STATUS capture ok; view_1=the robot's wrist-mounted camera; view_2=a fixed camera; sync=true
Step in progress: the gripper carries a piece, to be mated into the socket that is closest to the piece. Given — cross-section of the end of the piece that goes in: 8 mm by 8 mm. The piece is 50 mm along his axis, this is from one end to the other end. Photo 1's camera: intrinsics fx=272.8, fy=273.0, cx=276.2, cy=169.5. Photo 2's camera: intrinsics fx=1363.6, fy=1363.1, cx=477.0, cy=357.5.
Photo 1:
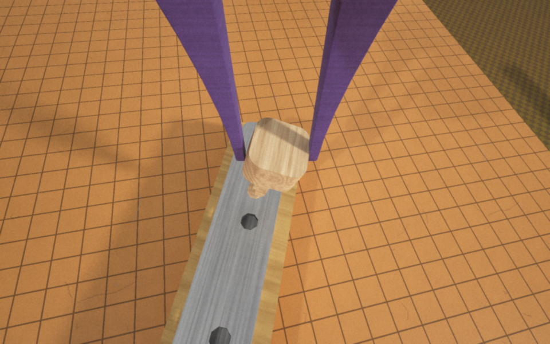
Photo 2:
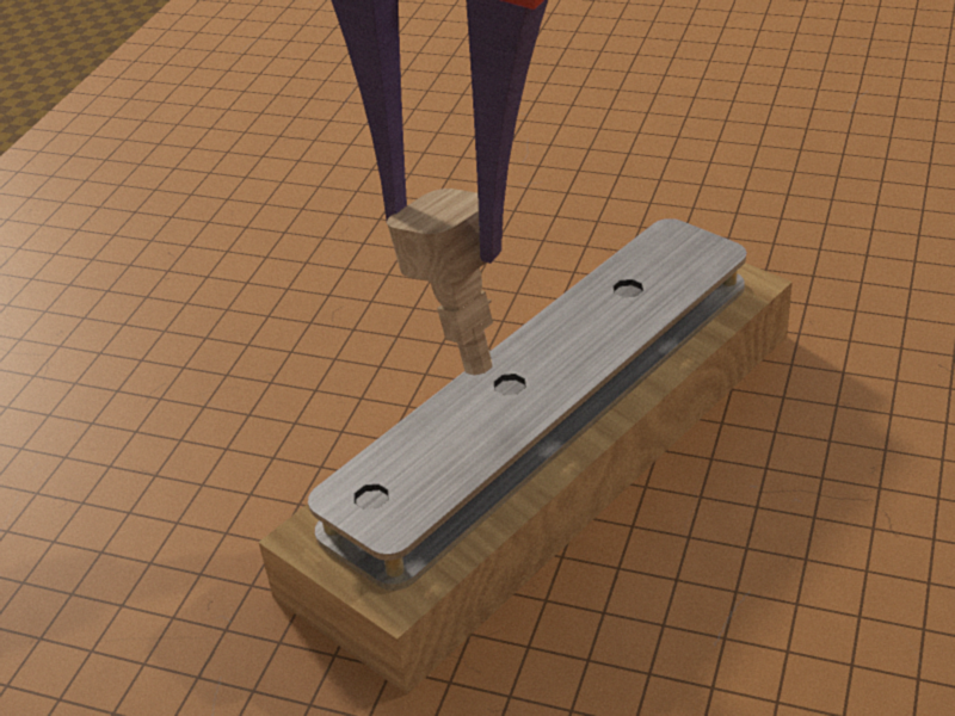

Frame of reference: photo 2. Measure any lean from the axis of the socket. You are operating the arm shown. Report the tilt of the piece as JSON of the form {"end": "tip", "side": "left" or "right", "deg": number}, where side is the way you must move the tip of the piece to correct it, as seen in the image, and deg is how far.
{"end": "tip", "side": "left", "deg": 8}

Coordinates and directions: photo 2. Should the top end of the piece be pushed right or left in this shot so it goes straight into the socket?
Right.

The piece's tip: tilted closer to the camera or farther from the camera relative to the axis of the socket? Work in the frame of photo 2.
Closer

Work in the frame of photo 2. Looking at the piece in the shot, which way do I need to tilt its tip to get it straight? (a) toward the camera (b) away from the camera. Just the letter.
b

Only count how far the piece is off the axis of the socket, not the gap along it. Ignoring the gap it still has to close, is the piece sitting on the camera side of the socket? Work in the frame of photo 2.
Yes

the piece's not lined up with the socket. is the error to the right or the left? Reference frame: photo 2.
to the left

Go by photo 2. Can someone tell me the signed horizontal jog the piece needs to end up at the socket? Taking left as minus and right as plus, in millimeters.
+9 mm

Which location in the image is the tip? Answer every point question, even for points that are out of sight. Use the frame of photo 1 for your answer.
[254, 191]

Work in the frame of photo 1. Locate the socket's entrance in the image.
[249, 221]

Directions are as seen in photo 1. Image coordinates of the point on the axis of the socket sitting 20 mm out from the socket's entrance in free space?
[248, 208]

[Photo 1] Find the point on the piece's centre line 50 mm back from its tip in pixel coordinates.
[281, 146]

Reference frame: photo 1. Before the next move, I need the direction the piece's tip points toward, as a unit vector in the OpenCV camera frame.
[-0.28, 0.43, 0.86]

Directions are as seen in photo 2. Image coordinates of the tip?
[478, 367]

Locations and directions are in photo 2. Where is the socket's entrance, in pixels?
[509, 384]

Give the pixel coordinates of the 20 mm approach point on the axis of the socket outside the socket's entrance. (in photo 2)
[505, 332]

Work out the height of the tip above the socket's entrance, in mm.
15 mm

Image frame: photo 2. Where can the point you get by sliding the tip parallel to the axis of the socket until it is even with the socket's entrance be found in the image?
[482, 405]

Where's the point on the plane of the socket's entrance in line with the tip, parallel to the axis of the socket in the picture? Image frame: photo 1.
[254, 202]

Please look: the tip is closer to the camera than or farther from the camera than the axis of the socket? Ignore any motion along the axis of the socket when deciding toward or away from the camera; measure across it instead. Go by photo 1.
Farther
